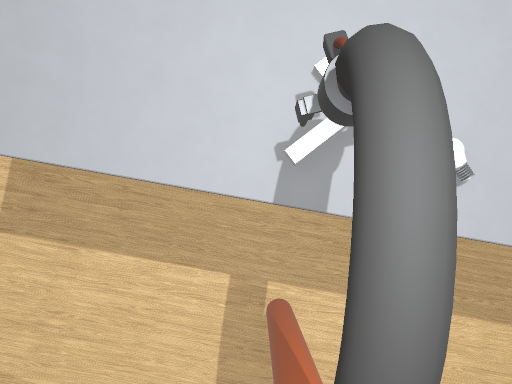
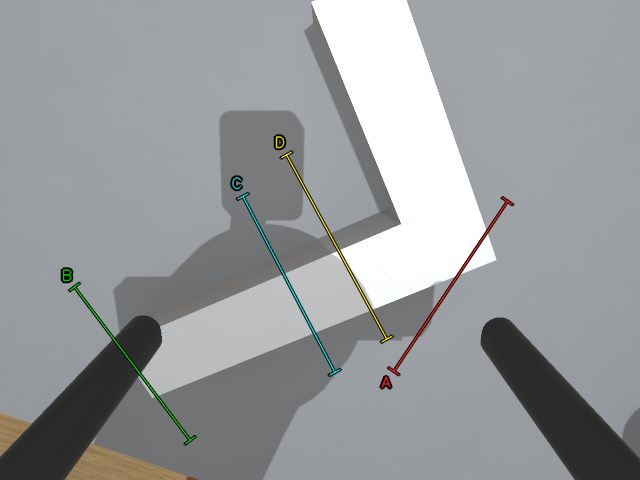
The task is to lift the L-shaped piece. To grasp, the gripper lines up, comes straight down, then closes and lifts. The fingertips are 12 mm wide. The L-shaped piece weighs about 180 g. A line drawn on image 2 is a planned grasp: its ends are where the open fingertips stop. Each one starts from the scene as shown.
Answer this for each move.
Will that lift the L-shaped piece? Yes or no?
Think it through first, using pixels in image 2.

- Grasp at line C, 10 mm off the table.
Open fingertips: [242, 196] and [334, 372]
Way in: clear.
The fingers overlap it by 19 mm from their tips.
Width at the pads: 28 mm
Once gripped, the pads press on it head-on.
Weight: about 180 g
Center of mass: [329, 231], 33 mm horizontally from the middle of where it's gripped
The pads can hold that.
Answer: Yes

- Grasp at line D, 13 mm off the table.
Open fingertips: [286, 154] and [386, 339]
Way in: clear.
The fingers overlap it by 16 mm from their tips.
Width at the pads: 28 mm
Once gripped, the pads press on it head-on.
Weight: about 180 g
Center of mass: [329, 231], 19 mm horizontally from the middle of where it's gripped
The pads can hold that.
Answer: Yes
